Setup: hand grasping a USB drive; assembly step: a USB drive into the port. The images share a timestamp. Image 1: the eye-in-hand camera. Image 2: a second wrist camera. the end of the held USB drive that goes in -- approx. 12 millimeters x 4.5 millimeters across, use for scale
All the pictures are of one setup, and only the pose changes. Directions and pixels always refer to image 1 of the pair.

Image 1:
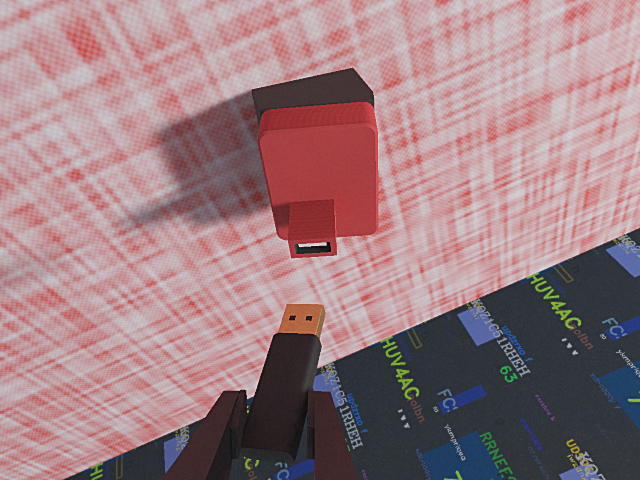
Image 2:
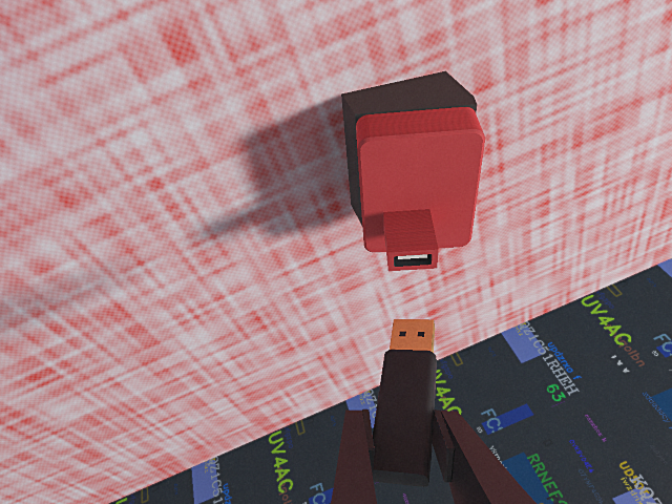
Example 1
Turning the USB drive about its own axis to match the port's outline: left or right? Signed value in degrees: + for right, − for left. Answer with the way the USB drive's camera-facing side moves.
7

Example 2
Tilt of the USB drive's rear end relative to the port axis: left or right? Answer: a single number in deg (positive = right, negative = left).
-11

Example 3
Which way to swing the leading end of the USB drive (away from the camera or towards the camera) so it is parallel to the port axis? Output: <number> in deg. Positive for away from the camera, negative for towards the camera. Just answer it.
0

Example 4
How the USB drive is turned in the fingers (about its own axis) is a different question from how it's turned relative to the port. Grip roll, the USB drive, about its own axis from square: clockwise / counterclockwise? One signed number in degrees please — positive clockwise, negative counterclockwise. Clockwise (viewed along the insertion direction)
-14

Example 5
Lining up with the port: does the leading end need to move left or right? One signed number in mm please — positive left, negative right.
-2

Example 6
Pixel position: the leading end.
[306, 308]

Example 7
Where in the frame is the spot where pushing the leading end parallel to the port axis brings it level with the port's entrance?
[307, 254]

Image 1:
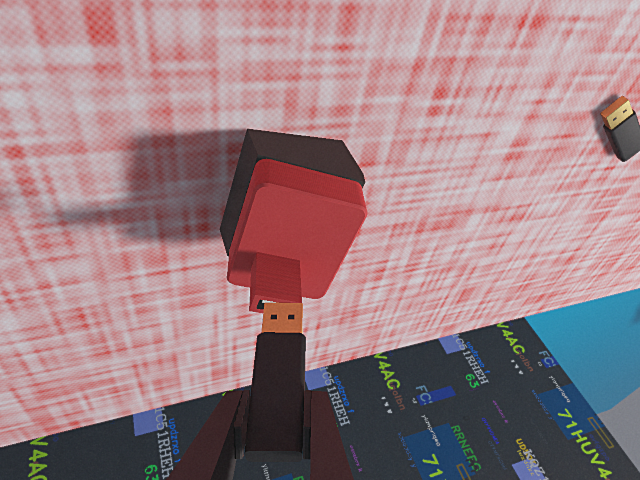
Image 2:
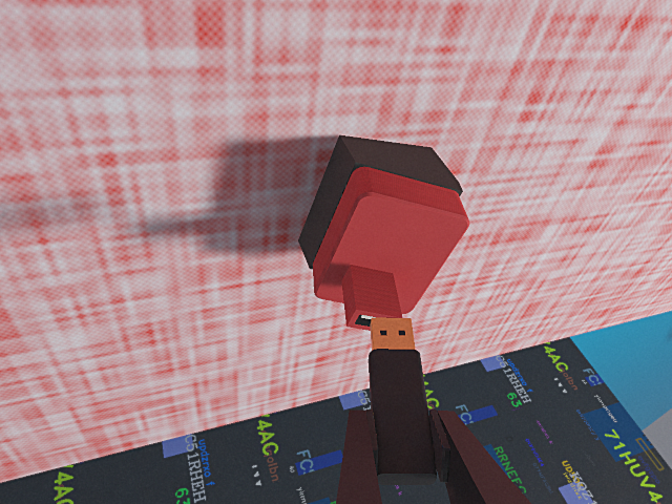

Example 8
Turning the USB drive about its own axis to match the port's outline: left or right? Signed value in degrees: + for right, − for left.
18

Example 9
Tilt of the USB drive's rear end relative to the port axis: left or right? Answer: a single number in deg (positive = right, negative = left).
-4

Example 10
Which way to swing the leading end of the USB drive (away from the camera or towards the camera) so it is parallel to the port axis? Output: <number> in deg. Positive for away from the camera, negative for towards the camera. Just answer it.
2

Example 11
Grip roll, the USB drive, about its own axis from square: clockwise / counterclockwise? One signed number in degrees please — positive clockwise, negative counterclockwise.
0

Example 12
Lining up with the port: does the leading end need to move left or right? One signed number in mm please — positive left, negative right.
3

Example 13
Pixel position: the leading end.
[283, 306]

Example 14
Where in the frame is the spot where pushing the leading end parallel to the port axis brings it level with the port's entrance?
[283, 287]

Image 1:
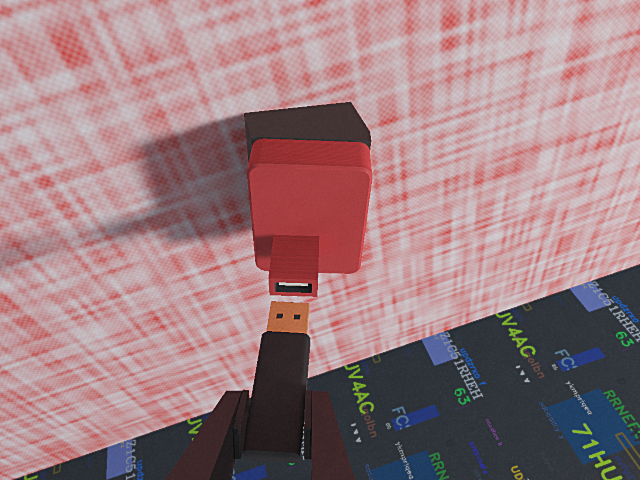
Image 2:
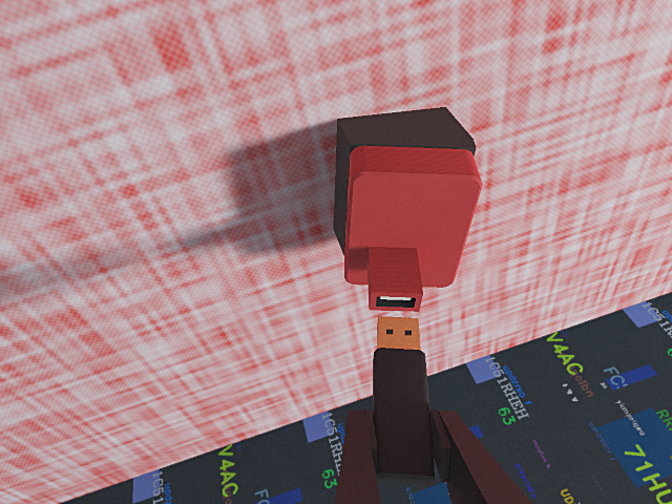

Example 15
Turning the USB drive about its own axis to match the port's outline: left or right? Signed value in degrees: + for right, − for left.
1

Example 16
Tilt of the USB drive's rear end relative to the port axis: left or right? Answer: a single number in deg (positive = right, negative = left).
-2

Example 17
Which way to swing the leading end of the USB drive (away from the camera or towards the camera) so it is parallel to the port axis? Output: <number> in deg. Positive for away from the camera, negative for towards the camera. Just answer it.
1

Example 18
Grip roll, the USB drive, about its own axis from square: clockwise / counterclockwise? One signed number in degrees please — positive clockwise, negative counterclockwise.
0

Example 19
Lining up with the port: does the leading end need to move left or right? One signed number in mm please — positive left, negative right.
0

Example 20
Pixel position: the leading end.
[290, 305]

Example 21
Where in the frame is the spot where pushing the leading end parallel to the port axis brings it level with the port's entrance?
[292, 283]
